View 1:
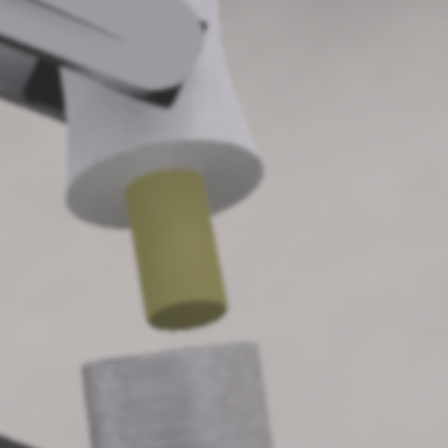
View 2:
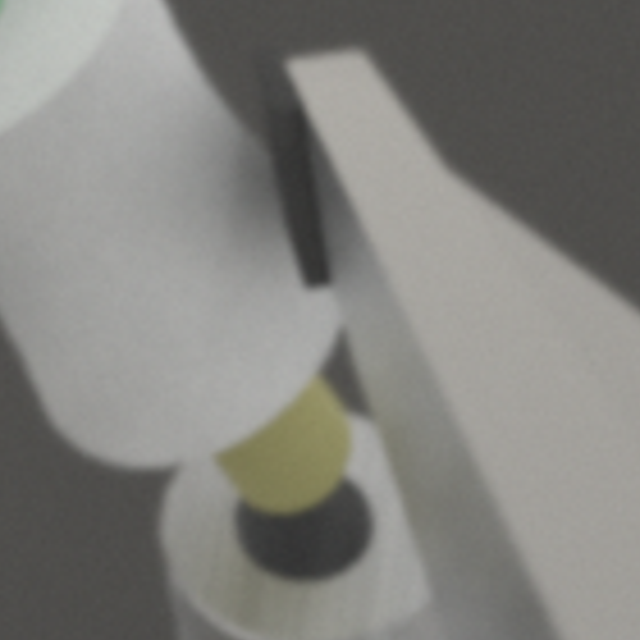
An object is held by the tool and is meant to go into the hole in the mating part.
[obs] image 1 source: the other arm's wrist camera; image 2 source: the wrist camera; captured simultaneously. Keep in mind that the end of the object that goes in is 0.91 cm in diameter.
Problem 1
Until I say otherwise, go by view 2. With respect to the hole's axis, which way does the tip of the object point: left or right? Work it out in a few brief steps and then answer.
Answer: Tip at (293, 455)
30 mm back along its center line: (87, 173)
If it were straight, that would be at (249, 139)
The difference has a component of 166.0 px left
At about 15.91 px/mm, that's 166.0 / 15.91 = 10.4 mm
Its rear end leans asin(10.4 / 30) = 20° that way, so its tip points right
Answer: Right

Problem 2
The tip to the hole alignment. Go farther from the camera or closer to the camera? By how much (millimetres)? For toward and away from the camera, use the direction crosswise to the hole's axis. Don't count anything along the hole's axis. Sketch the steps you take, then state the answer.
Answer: View 2: tip at (293, 455), hole at (303, 521)
View 1: tip at (187, 316), hole at (168, 351)
Let g be the gap along the axis, d the offset away from view 2's camera, and s the offset to the right in view 2
s ≈ -0.1 mm
In view 2 it looks 4.2 mm out along the axis: 0.6 g + 0.8 d = 4.2
In view 1 it looks 3.6 mm out along the axis: 1.0 g - 0.01 s = 3.6
Solving: g = 3.6 mm, d = 2.6 mm
Answer: Closer, 2.6 mm

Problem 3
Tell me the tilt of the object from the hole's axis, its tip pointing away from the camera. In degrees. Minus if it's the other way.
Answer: 0
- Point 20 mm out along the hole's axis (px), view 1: (143, 169)
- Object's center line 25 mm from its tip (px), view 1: (151, 115)
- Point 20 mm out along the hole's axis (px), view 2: (275, 320)
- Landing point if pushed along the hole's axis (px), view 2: (298, 489)
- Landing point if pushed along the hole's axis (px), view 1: (192, 348)
